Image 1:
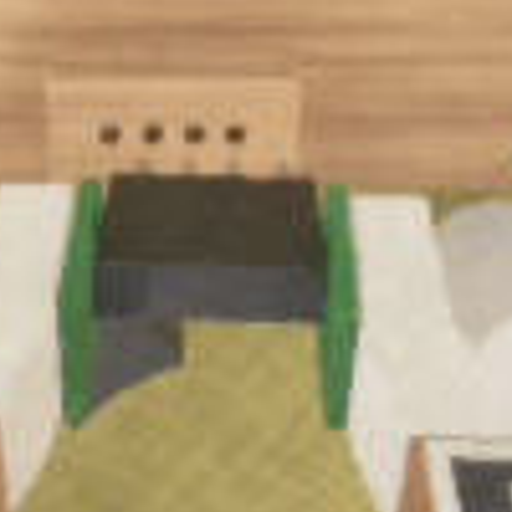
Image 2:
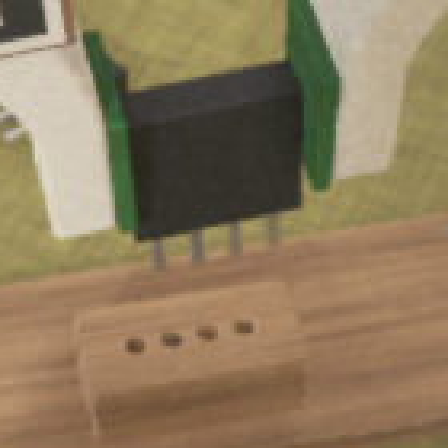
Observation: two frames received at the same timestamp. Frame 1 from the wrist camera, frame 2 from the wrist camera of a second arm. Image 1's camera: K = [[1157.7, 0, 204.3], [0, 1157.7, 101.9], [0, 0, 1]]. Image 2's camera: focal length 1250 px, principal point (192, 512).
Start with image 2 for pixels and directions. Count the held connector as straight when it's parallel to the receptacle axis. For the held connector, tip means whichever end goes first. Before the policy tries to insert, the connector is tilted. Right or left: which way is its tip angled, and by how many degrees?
Right, 4.3 degrees

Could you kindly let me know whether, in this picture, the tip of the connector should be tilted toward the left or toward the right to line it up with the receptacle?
The tip should be tilted toward the left.

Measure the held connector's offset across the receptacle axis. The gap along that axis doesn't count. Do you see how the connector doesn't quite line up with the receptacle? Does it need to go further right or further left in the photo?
It needs to go further left.

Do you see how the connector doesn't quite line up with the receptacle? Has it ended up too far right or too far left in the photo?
It's ended up too far right.

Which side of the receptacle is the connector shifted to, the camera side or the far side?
The far side, 3.3 mm.

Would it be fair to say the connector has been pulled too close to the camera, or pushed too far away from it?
pushed
